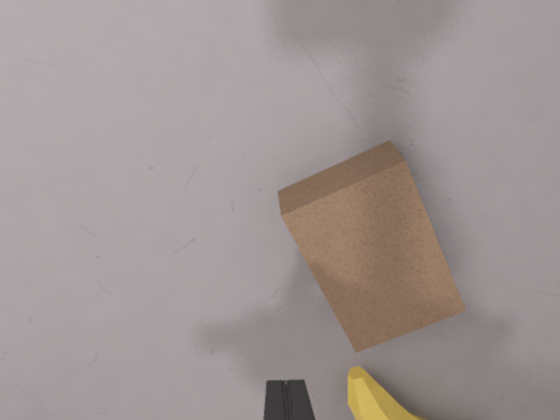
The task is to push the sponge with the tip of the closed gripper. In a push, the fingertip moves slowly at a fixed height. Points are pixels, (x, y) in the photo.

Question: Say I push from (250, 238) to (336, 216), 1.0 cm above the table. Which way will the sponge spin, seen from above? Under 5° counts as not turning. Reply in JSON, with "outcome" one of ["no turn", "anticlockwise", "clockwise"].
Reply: {"outcome": "clockwise"}
